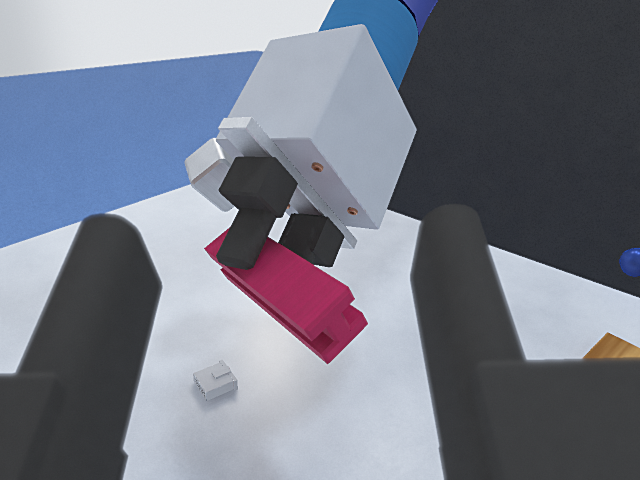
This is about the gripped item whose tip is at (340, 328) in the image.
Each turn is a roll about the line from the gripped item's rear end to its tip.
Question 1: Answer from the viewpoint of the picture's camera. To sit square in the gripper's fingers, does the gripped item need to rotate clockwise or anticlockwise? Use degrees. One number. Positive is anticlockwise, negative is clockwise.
14
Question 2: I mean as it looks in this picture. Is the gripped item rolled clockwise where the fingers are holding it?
yes
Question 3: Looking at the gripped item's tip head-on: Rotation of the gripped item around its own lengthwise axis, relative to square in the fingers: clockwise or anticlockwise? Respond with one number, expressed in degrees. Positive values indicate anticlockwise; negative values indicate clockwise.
-14
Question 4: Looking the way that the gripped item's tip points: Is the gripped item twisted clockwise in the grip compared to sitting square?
no
